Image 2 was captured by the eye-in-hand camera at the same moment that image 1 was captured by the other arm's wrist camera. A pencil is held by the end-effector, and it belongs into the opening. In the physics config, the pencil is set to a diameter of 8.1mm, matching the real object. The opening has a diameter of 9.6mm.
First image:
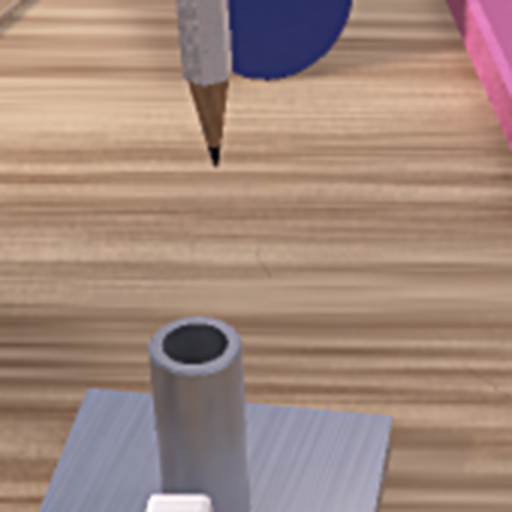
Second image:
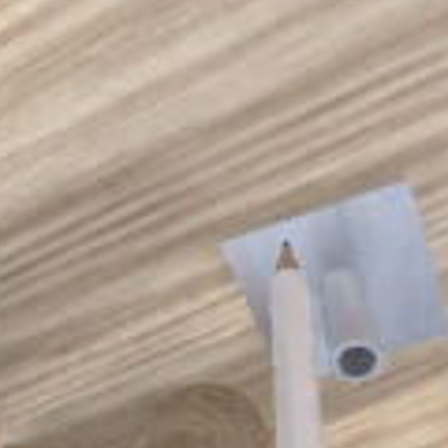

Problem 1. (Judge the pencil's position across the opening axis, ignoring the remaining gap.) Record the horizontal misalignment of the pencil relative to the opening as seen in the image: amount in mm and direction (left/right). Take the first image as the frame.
4.9 mm right
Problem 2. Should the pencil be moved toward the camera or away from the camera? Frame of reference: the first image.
toward the camera
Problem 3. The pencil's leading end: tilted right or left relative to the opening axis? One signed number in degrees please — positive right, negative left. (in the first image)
+1
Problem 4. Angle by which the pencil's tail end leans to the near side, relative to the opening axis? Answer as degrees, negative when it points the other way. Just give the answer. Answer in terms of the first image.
0
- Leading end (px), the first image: [215, 165]
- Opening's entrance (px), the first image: [195, 343]
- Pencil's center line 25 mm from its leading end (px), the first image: [203, 27]
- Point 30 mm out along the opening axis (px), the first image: [182, 168]
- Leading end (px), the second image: [285, 241]
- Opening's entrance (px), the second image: [357, 361]
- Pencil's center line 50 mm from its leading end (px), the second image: [296, 384]
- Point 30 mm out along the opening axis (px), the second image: [372, 442]
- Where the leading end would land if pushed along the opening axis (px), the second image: [284, 233]
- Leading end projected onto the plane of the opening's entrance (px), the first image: [217, 186]
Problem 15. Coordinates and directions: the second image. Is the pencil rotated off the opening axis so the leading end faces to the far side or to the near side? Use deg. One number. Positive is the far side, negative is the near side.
0
